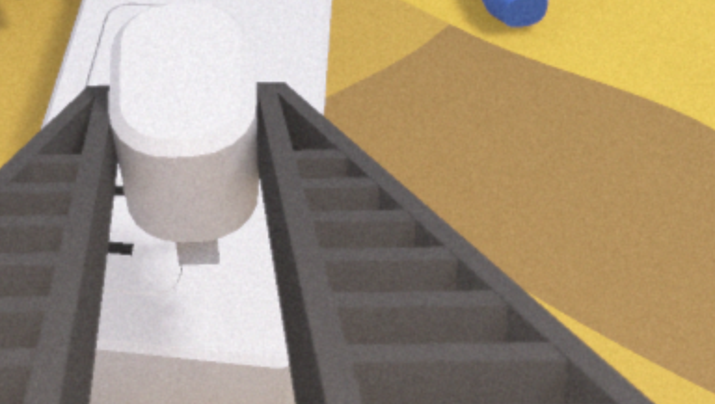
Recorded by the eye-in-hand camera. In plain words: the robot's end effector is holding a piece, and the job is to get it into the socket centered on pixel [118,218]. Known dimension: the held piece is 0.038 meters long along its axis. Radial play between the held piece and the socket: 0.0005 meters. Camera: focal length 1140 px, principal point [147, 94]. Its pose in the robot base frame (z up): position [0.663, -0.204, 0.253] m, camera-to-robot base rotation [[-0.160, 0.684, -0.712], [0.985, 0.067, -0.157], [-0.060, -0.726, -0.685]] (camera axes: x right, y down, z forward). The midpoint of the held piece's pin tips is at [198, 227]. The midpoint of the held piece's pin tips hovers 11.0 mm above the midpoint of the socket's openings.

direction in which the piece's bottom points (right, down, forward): [0.10, 0.64, 0.76]
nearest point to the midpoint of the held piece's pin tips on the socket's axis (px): [112, 175]
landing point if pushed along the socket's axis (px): [200, 270]
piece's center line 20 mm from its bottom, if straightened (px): [194, 137]
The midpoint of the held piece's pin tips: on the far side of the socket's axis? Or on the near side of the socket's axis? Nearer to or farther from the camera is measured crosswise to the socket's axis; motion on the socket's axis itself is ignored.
near side
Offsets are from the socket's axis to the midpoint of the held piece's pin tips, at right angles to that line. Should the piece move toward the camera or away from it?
away
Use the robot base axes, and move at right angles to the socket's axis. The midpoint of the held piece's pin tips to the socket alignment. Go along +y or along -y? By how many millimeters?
15 mm -y
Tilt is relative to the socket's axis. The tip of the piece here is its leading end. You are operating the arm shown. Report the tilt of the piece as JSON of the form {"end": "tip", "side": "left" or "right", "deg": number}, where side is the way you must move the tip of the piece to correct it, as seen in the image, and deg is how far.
{"end": "tip", "side": "left", "deg": 2.5}
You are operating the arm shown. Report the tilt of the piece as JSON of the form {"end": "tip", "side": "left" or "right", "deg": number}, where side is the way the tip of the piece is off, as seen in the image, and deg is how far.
{"end": "tip", "side": "right", "deg": 2.5}
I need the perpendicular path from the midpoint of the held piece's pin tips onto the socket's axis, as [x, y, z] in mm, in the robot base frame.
[-9.5, -15.4, 0.0]
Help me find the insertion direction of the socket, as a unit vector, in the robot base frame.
[0.00, 0.00, -1.00]
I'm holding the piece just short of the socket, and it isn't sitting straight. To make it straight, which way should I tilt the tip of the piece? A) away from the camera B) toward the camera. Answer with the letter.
B
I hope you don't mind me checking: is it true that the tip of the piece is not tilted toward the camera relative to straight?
Yes
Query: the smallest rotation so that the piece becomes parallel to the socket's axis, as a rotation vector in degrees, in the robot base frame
[-1, -7, 0]
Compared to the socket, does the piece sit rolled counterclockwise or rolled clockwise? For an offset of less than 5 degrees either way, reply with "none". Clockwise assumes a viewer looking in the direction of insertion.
counterclockwise
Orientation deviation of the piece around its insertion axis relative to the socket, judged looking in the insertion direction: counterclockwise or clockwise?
counterclockwise
